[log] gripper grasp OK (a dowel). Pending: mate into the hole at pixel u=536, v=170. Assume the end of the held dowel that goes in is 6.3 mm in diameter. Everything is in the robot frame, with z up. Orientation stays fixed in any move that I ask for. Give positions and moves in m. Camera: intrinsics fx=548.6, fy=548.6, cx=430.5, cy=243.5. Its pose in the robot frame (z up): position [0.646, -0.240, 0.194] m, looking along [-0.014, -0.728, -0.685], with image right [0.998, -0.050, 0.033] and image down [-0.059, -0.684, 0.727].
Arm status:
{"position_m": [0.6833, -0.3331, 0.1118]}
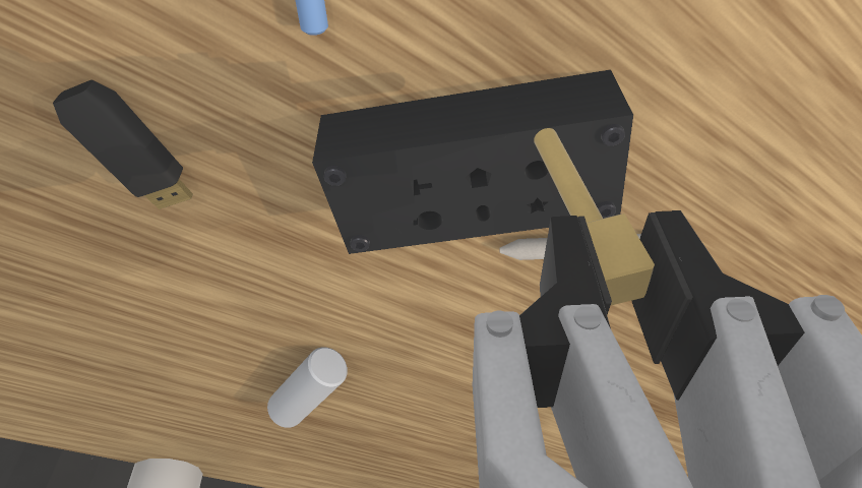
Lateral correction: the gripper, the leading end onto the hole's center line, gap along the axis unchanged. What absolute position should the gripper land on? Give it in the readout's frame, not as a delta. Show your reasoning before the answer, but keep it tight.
Now at [0.6833, -0.3331, 0.1118]
Move by [0.0009, -0.0189, 0.0000]
x: 0.6833 + 0.0009 = 0.6842
y: -0.3331 - 0.0189 = -0.3520
z: 0.1118 + 0.0000 = 0.1118
So: [0.6842, -0.3520, 0.1118]

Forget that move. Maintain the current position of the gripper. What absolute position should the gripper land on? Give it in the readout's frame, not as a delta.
[0.6833, -0.3331, 0.1118]
